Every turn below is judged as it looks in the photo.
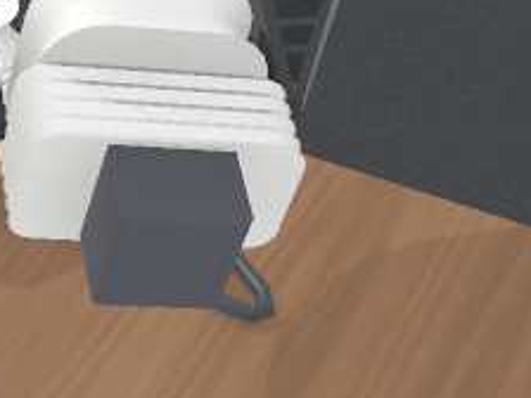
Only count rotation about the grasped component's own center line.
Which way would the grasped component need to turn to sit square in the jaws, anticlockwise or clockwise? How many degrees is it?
anticlockwise, 11.0 degrees
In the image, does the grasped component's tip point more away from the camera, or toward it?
toward
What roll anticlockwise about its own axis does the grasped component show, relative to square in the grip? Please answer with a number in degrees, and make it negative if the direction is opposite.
-11.0
